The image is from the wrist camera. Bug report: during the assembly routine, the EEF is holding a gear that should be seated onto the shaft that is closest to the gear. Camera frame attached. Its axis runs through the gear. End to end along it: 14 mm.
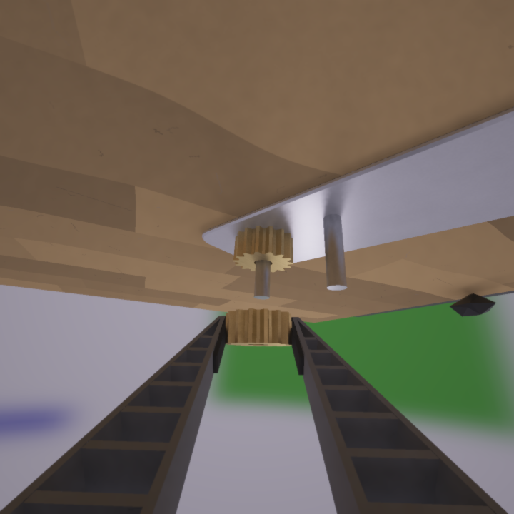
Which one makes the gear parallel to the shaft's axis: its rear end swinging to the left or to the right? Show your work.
Leading end at (258, 314)
10 mm back along its center line: (258, 334)
If it were straight, that would be at (257, 334)
The difference has a component of 0.7 px to the right
At about 2.04 px/mm, that's 0.7 / 2.04 = 0.3 mm
Its rear end leans asin(0.3 / 10) = 2° that way, so its leading end points to the left
Answer: Left

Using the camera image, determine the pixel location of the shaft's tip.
(261, 297)

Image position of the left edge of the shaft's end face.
(253, 297)

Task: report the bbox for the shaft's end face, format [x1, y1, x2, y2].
[253, 295, 269, 299]

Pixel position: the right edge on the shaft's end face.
(269, 298)

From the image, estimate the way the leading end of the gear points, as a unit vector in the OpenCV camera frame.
[0.02, -0.93, 0.38]

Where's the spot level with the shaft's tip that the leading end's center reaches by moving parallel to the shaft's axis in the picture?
(259, 297)
